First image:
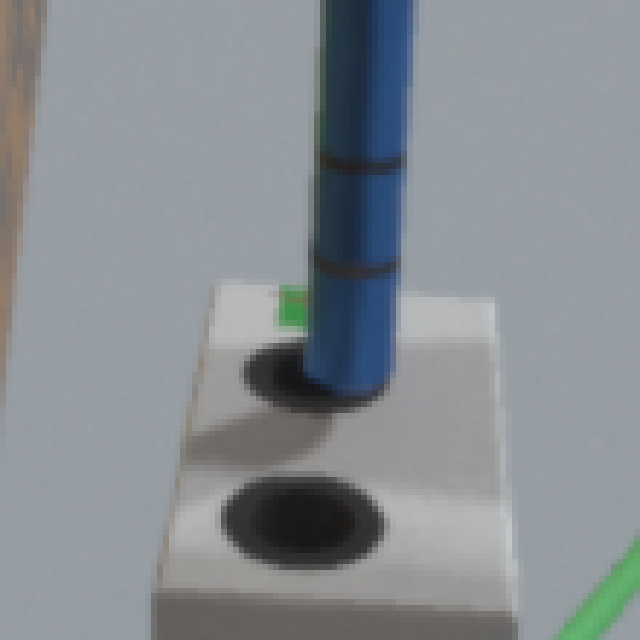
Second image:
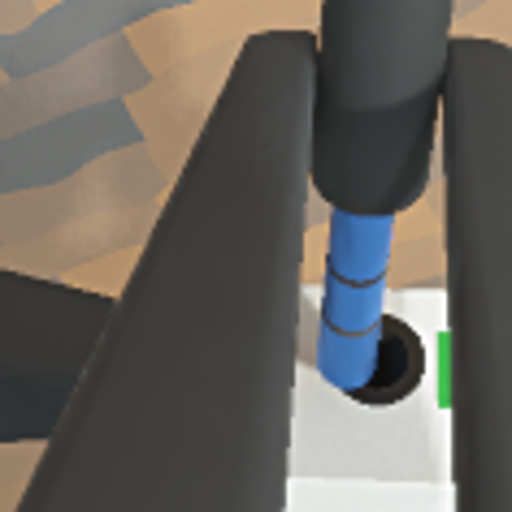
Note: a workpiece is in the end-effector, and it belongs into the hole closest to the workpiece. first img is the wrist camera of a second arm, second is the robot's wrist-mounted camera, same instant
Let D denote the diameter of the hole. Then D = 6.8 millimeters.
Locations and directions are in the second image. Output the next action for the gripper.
Swing the workpiece's back end 3° left, pivoting on its tip. Move the workpiece 3.4 mm right and 2.4 mm away from the camera. Then push it straight in.
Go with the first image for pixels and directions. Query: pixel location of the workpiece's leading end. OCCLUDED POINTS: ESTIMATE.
(348, 378)
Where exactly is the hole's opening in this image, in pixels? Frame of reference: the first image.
(316, 375)
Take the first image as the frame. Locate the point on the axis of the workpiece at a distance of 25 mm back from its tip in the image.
(366, 38)
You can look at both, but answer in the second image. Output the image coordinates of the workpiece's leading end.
(345, 365)
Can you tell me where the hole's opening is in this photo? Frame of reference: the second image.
(377, 358)
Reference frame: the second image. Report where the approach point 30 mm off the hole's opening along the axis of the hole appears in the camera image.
(388, 161)
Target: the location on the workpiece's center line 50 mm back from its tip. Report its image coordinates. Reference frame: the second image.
(386, 11)
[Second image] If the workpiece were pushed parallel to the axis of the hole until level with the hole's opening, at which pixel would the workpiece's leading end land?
(344, 378)
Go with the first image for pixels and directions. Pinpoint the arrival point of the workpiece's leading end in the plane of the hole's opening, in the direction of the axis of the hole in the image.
(347, 403)
